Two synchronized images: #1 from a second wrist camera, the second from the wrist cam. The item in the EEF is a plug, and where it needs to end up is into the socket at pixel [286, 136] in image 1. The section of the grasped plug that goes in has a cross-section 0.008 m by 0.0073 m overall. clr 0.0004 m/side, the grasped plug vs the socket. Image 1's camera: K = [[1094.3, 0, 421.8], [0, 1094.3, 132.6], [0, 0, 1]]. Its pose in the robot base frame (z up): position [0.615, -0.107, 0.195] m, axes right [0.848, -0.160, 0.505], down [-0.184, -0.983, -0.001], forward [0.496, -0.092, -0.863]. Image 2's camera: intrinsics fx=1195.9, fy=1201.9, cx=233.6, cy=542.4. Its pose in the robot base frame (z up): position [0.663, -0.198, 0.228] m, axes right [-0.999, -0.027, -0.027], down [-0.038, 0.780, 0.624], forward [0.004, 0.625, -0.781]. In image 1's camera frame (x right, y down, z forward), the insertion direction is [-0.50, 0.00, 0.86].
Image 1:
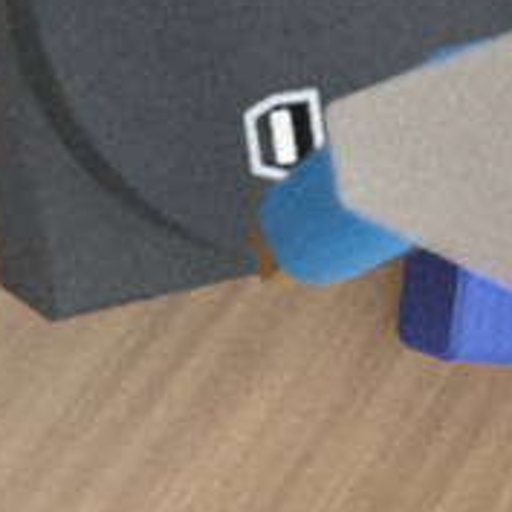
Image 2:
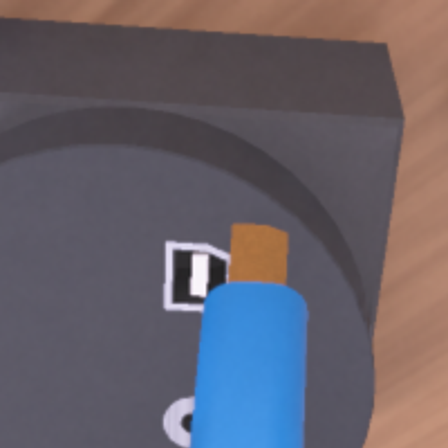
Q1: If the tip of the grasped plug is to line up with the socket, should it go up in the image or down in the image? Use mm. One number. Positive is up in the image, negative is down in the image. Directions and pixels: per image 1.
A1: +14
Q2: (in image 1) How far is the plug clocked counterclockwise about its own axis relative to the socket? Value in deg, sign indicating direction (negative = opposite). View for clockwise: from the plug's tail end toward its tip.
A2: +2
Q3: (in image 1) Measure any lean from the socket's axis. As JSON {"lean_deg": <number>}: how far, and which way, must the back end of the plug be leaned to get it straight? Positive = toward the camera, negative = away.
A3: {"lean_deg": -5}
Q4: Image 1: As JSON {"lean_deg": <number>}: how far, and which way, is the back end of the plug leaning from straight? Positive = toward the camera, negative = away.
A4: {"lean_deg": 5}
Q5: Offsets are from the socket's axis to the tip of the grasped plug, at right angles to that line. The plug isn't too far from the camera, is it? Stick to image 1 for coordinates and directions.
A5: No, it isn't.
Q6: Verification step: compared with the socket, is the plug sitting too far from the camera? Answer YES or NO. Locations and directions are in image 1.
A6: NO
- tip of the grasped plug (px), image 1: (282, 252)
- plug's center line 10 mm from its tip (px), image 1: (315, 230)
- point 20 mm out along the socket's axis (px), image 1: (356, 137)
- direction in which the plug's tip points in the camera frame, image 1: [-0.45, 0.32, 0.84]
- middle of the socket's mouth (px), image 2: (199, 278)
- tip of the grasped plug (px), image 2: (259, 246)
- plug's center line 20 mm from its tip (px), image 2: (252, 361)
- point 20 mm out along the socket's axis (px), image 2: (191, 345)
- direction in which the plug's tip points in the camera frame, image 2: [0.06, -0.84, 0.54]
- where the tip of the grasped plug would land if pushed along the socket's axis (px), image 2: (260, 204)
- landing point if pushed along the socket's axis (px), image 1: (239, 241)
